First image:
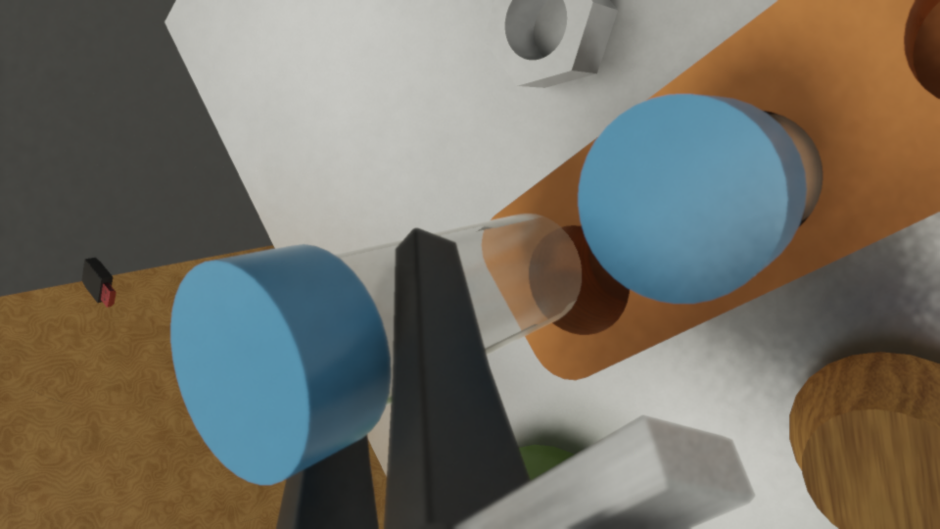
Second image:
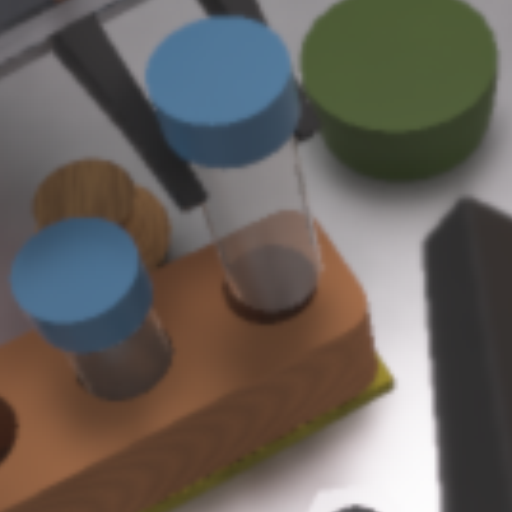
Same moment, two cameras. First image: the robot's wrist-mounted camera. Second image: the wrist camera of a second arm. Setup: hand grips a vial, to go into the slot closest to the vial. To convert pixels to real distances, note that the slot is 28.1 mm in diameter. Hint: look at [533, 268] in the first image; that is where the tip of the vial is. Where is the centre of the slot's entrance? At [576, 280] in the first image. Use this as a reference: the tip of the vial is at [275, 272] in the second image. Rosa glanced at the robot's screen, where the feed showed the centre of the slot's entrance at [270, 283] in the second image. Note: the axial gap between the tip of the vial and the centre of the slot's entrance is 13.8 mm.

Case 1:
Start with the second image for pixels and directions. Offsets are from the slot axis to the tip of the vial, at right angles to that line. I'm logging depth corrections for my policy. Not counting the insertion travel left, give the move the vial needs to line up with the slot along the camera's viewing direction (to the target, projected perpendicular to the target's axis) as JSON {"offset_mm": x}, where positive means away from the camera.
{"offset_mm": 6.5}

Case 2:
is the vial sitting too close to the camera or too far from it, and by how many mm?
too close to the camera, 6.5 mm

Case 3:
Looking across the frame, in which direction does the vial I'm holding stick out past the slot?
To the right.

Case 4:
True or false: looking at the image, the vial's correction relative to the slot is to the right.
False

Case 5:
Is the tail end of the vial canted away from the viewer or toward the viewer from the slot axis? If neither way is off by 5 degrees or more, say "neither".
neither
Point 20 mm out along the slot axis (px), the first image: [535, 298]
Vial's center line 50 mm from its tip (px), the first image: [384, 320]
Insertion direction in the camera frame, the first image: [0.59, -0.18, 0.78]
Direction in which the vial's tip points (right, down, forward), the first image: [0.59, -0.18, 0.78]
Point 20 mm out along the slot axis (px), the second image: [258, 243]
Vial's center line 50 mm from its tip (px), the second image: [242, 157]
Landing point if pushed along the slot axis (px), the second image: [283, 299]
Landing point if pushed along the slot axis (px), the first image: [560, 258]

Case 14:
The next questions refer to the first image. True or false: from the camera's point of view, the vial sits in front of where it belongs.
False

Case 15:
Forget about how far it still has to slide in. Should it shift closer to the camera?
Yes

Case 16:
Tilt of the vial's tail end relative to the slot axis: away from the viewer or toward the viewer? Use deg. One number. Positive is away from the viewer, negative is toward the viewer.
0
